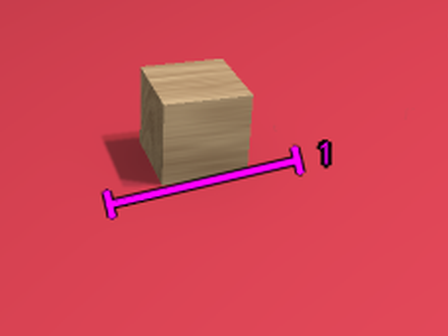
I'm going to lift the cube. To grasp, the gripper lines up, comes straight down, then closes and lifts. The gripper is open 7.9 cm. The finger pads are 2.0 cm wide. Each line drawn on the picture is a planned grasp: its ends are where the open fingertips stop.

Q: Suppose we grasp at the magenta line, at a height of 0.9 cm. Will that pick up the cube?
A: No.
